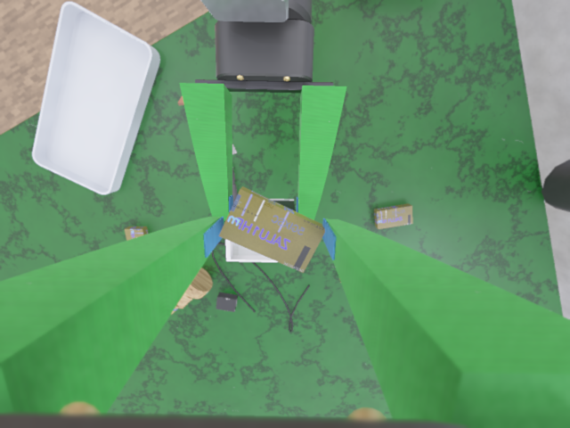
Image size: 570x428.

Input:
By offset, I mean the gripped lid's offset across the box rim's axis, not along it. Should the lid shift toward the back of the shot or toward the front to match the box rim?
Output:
Toward the back
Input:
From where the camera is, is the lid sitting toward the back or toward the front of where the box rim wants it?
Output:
front
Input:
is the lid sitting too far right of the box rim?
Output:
yes
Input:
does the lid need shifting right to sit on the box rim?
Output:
no
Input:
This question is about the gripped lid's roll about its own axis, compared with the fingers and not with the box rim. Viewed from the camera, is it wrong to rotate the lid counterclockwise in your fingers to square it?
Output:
No
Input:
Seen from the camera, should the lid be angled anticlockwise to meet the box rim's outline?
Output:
Yes
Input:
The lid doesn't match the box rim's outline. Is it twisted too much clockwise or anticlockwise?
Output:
clockwise
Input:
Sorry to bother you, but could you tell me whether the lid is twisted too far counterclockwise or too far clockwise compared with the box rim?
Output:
Clockwise
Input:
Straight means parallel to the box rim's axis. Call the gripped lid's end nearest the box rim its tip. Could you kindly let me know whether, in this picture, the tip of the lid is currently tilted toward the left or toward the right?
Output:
The tip is tilted toward the left.
